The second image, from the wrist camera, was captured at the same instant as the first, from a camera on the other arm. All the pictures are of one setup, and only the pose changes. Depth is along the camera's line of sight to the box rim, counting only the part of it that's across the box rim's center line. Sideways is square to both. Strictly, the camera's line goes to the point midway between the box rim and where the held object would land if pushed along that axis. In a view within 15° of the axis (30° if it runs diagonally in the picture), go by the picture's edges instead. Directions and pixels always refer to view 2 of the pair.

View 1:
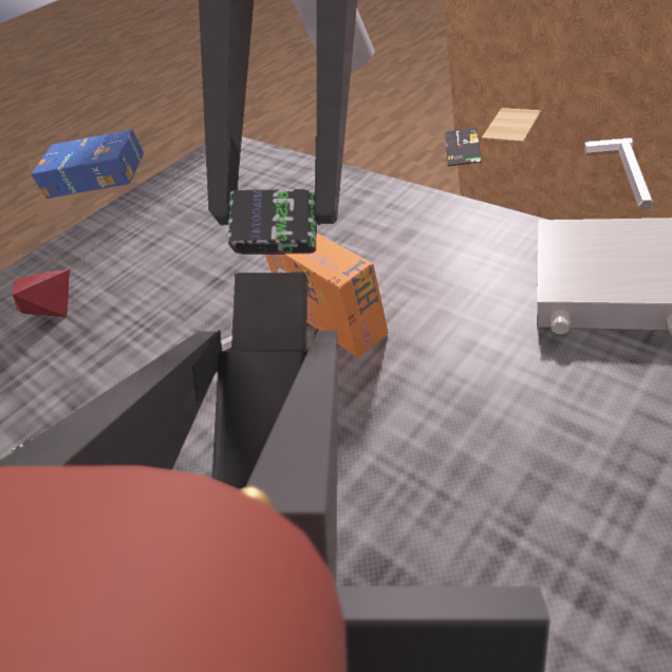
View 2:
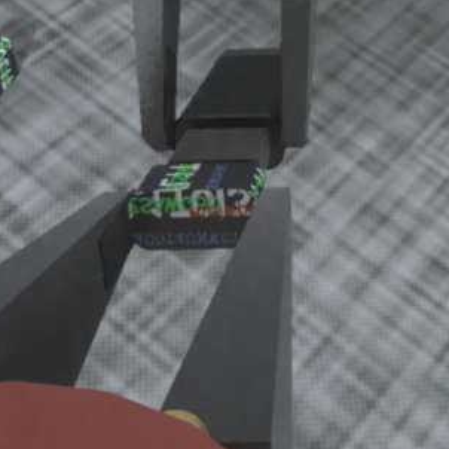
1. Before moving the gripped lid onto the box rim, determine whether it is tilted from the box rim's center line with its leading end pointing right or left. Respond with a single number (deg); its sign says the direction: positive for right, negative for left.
0.0
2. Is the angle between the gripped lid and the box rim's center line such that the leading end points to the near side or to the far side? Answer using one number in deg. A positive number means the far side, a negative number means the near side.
0.0
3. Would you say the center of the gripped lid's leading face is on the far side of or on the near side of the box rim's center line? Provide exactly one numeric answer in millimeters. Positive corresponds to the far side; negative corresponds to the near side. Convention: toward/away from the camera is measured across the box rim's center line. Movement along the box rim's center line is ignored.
0.0

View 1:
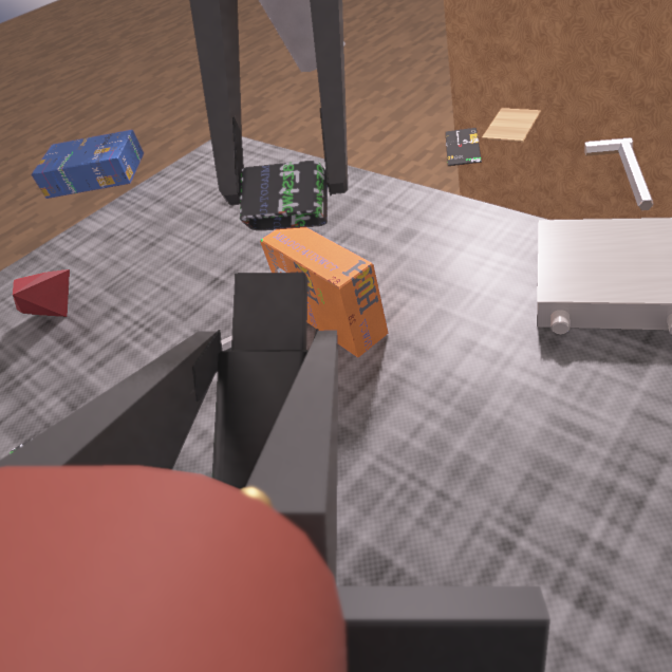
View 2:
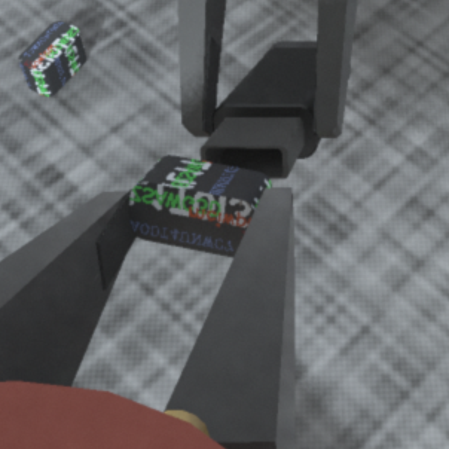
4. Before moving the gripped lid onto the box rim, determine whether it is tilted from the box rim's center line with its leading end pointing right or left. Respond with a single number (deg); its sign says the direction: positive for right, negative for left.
0.0
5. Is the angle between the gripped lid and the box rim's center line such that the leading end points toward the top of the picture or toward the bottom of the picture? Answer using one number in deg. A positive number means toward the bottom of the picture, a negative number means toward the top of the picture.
-0.2
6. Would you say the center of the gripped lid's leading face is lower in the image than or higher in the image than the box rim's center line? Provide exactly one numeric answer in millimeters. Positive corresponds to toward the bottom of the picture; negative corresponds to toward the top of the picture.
0.2

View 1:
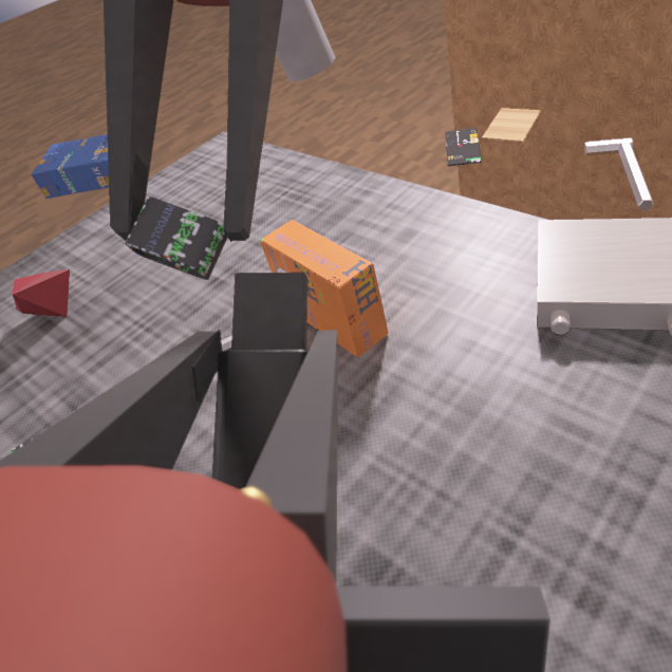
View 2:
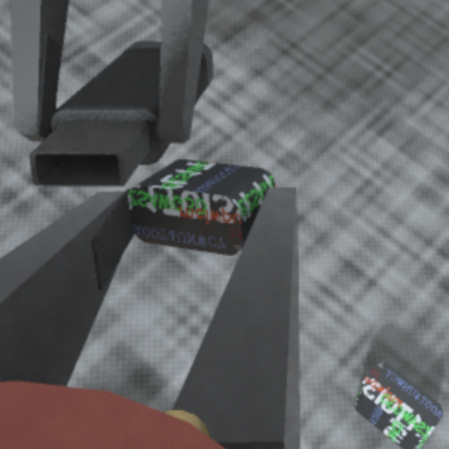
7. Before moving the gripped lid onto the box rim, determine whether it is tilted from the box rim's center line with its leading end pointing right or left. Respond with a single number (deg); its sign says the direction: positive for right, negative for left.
20.6
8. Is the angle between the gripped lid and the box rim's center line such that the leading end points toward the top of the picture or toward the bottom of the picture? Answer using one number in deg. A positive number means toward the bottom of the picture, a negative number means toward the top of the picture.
-1.3
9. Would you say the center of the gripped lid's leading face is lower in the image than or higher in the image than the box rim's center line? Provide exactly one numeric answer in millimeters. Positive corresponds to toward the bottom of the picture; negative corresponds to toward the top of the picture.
2.7
